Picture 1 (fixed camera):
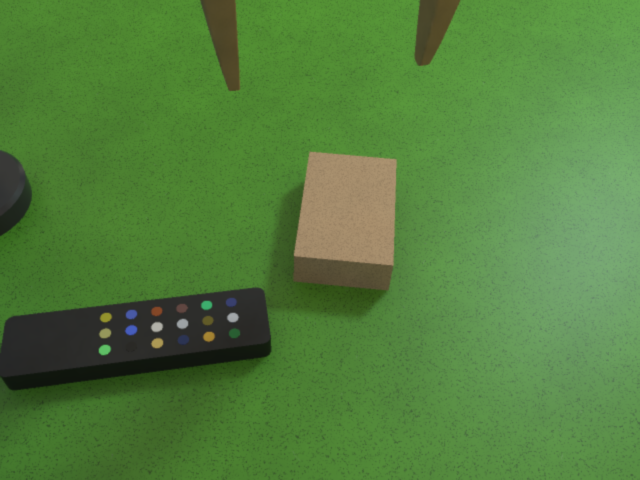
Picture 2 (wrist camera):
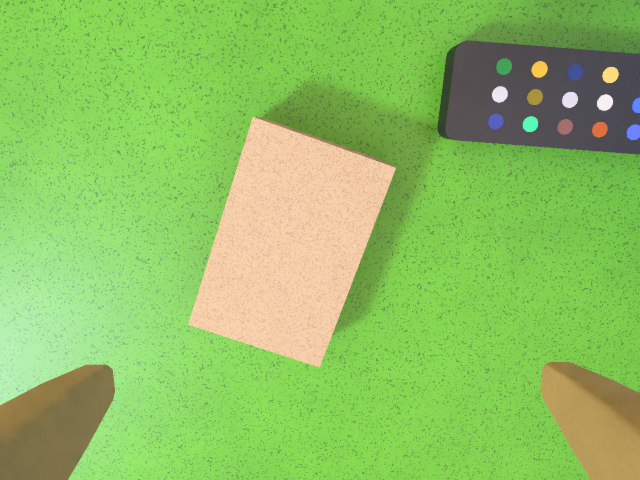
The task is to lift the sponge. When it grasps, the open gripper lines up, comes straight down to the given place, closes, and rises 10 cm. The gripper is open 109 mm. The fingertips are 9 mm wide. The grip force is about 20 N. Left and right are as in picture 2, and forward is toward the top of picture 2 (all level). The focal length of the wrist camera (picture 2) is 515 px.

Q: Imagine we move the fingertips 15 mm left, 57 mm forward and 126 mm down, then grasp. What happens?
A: It slips out as the fingers close.
